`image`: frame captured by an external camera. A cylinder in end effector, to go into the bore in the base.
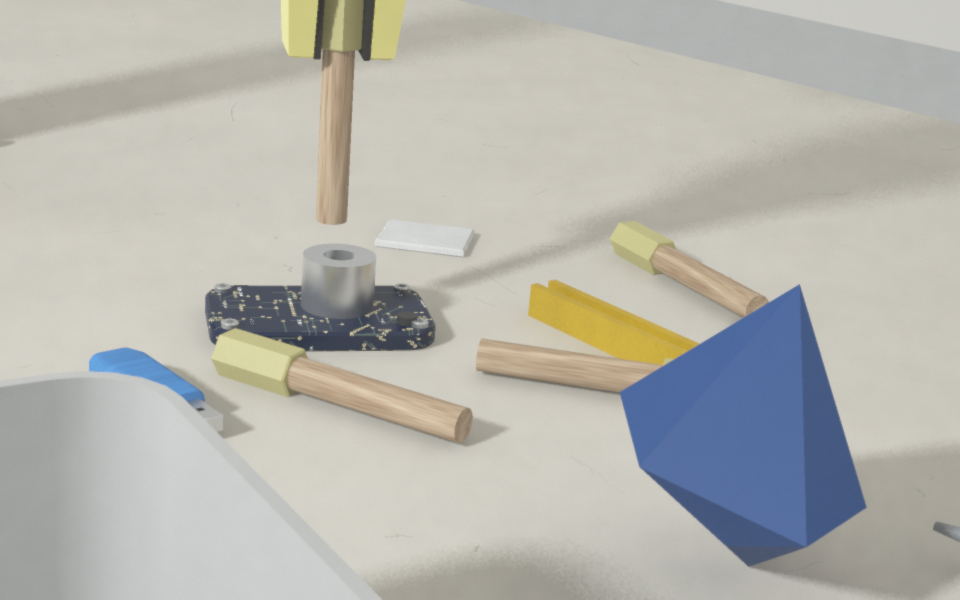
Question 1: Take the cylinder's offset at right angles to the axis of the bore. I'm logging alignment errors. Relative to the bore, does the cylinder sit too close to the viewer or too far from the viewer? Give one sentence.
It sits too far from the viewer.
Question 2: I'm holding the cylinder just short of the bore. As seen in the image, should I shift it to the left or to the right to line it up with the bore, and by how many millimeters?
To the right, 3 mm
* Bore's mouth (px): (339, 255)
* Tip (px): (331, 219)
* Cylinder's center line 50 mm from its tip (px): (338, 53)
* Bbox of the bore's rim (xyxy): [323, 249, 355, 260]
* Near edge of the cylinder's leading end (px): (331, 224)
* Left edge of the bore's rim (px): (323, 254)
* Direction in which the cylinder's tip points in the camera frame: [-0.07, 0.93, 0.35]
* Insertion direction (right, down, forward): [-0.08, 0.94, 0.34]
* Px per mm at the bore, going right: 3.4
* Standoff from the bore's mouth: 10 mm
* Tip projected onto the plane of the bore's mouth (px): (329, 251)
